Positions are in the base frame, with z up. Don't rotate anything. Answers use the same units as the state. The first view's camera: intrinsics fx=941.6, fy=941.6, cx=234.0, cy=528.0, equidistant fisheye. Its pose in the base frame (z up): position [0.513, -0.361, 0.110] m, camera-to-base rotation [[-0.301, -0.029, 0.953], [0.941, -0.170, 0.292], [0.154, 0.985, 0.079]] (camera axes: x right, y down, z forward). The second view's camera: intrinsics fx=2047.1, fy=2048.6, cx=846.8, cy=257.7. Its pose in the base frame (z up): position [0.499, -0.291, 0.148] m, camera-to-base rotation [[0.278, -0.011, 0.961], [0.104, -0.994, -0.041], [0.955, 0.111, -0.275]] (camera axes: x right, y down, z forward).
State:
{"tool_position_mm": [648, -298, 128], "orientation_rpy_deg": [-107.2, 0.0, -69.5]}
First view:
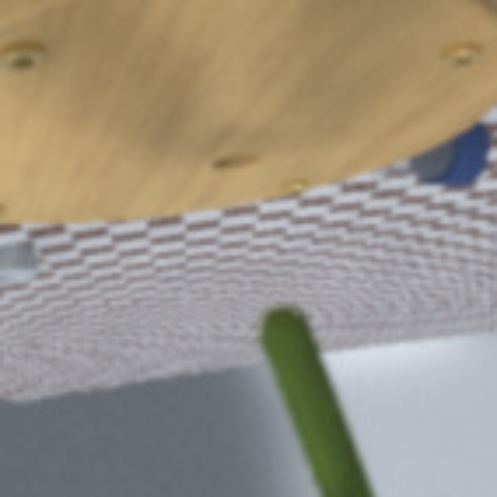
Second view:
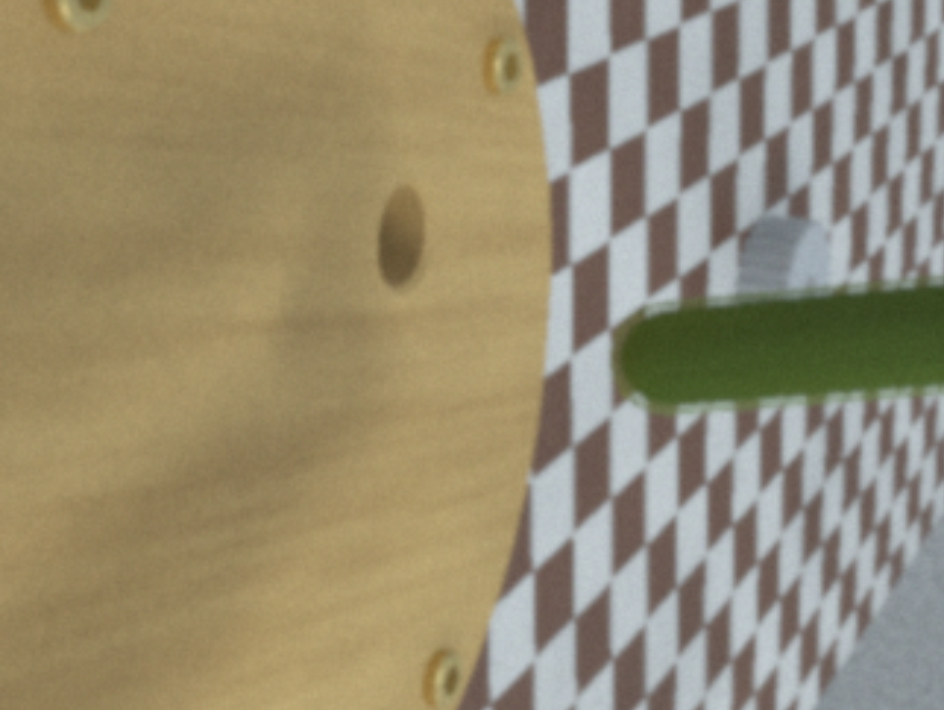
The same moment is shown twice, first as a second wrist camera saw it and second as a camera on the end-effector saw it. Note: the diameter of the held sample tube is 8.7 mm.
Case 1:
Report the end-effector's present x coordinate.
648

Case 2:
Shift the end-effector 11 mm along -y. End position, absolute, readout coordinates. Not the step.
[648, -309, 128]
